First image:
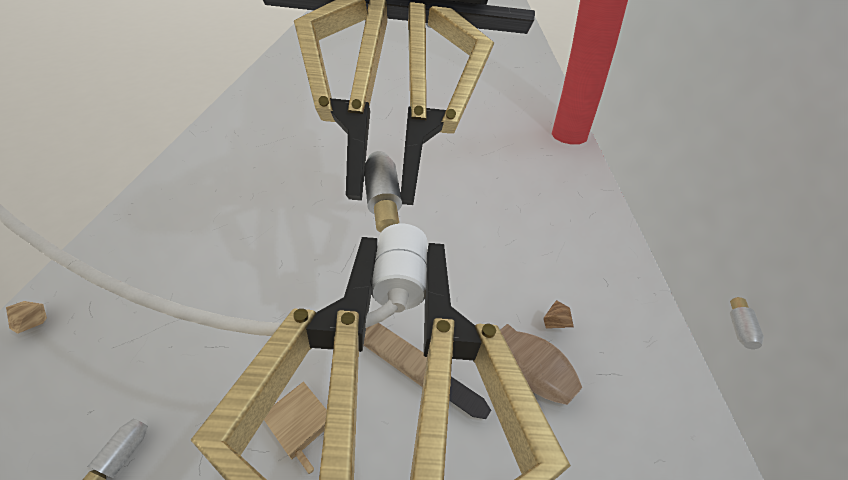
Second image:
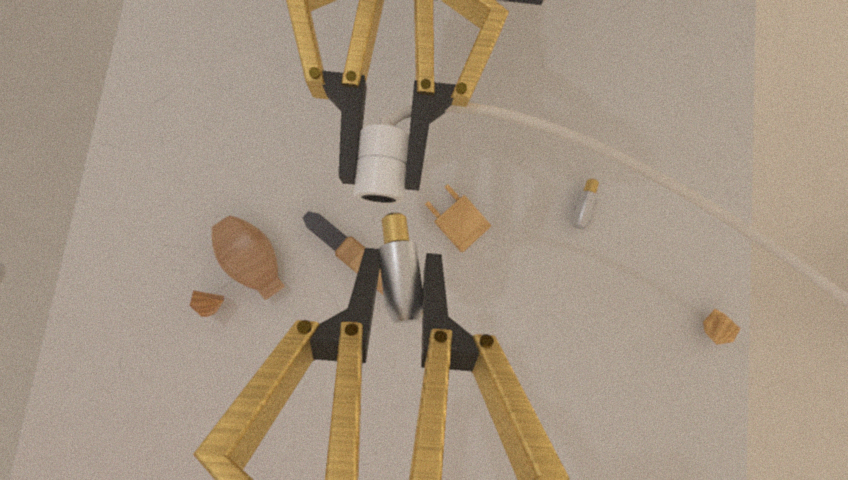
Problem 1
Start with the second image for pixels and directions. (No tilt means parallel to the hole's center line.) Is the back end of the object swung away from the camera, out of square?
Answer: No

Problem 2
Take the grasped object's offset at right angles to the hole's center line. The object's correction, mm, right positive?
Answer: -6.9 mm

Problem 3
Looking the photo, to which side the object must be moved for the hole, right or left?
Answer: Left

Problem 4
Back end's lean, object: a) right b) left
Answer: a

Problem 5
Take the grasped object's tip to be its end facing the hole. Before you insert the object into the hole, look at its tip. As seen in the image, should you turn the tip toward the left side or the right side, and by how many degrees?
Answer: The right side, 11 degrees
